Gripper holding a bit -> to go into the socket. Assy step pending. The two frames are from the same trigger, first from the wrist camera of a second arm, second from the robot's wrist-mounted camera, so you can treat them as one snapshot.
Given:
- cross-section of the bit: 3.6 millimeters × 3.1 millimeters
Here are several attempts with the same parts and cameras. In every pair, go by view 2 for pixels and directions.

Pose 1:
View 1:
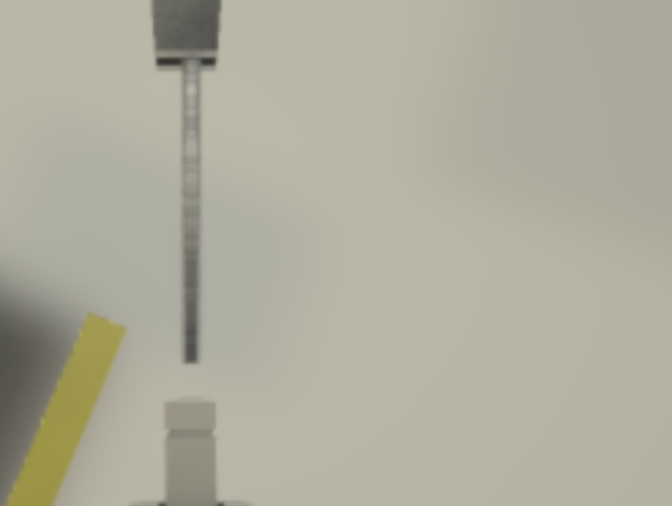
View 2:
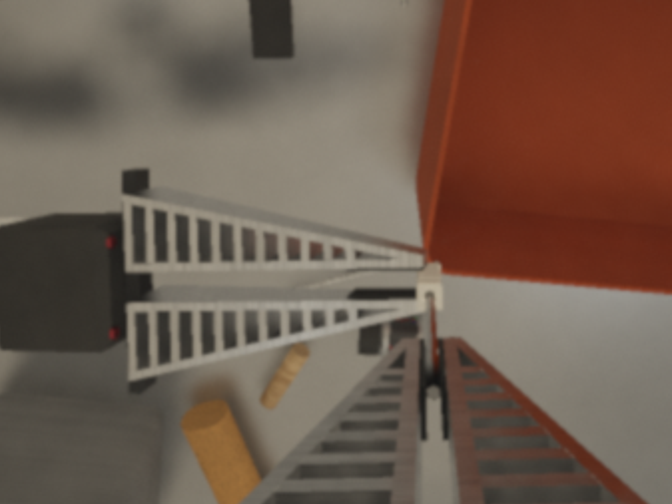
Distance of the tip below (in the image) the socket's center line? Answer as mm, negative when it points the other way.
0.0
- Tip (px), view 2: (430, 301)
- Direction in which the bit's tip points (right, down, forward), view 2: [0.02, 0.01, 1.00]

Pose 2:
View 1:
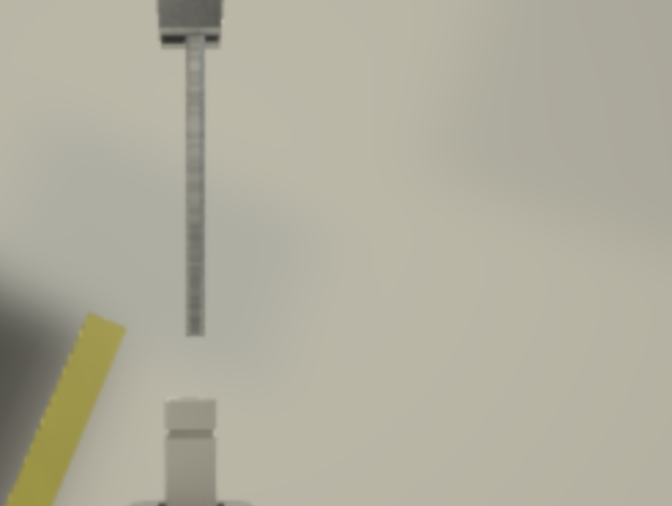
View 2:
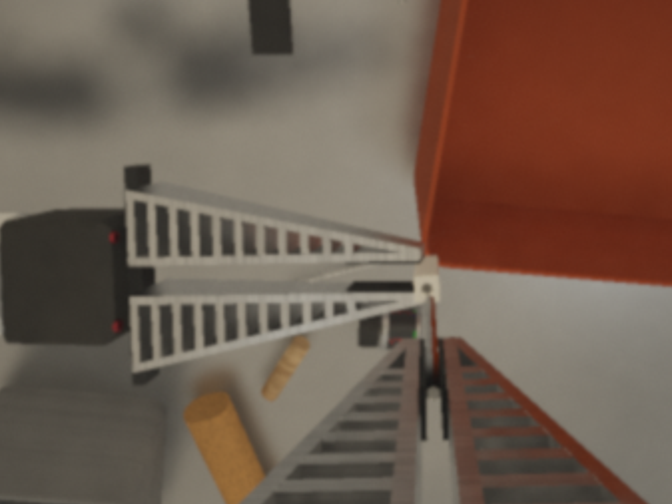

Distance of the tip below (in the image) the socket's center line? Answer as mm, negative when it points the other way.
+0.7
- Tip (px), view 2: (430, 300)
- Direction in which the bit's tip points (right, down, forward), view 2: [0.02, 0.00, 1.00]

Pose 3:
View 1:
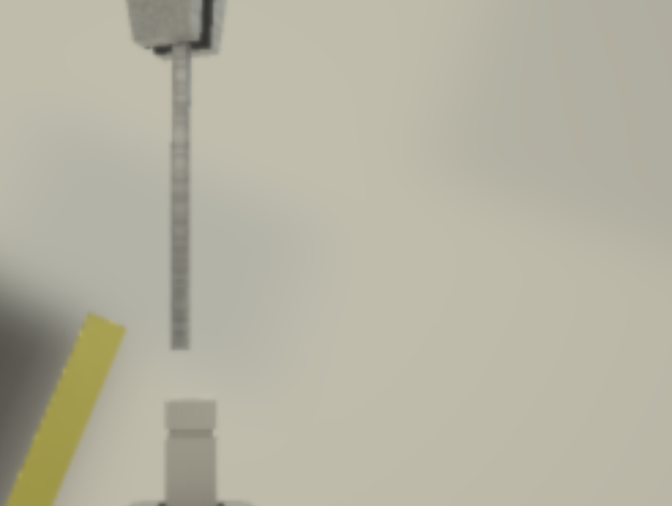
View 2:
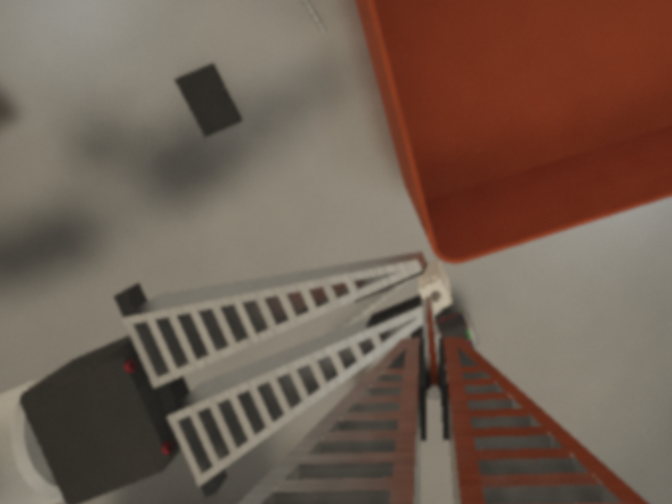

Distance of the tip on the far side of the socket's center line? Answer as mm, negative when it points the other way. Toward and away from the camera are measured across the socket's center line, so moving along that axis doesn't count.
-1.0
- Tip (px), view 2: (427, 300)
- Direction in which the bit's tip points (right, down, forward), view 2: [0.01, 0.00, 1.00]

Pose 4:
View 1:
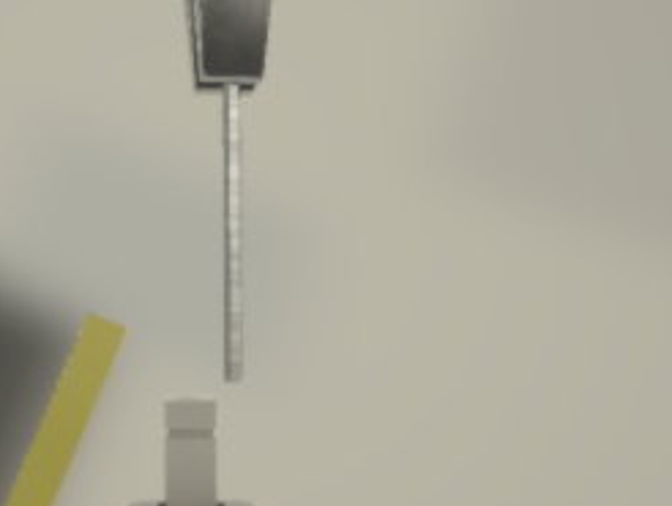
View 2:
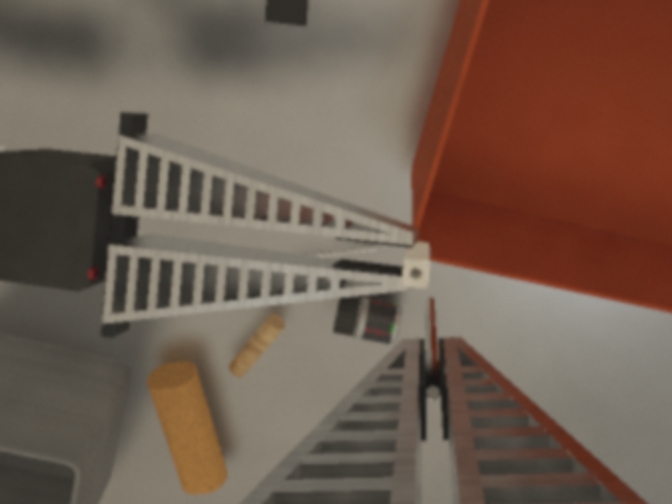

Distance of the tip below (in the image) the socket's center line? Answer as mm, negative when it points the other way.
+8.5
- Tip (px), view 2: (430, 301)
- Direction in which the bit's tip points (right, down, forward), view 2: [0.02, 0.01, 1.00]

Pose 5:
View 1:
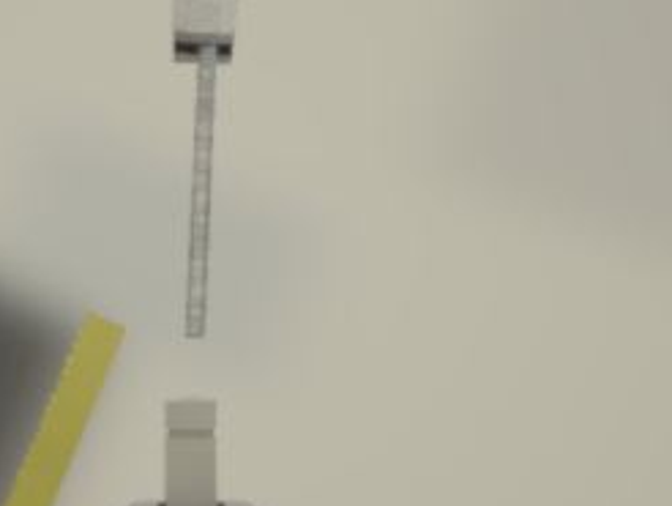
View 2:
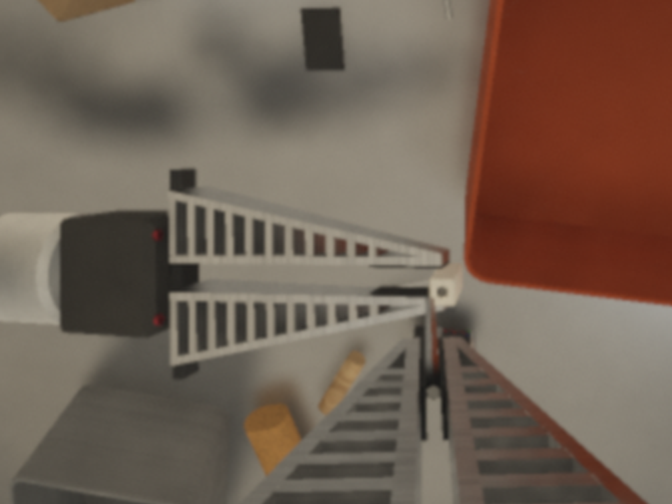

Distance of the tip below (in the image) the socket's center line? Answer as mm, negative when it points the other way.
+0.7
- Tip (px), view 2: (430, 301)
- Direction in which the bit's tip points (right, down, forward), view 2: [0.02, 0.01, 1.00]

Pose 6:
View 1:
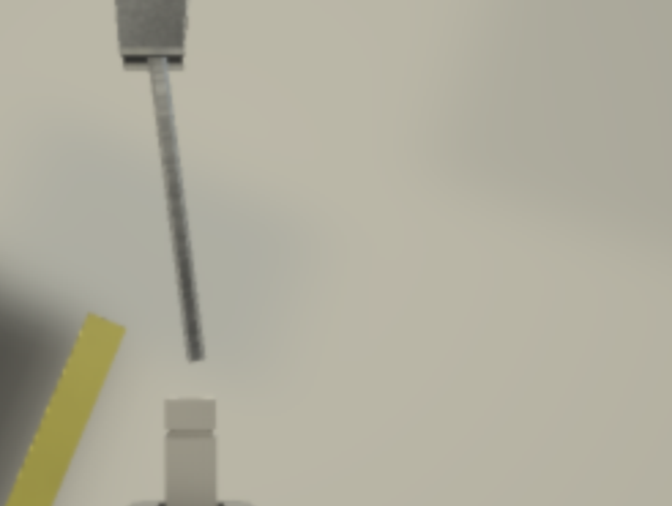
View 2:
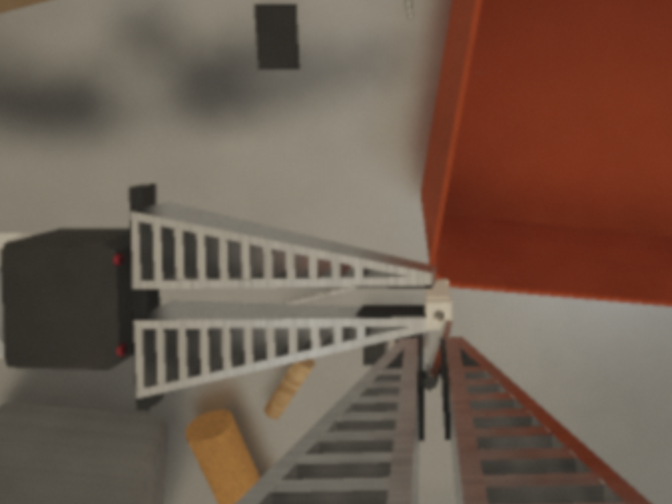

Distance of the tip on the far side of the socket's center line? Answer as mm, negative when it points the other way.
+1.2
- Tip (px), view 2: (448, 324)
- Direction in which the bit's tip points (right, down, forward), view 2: [0.11, 0.13, 0.98]
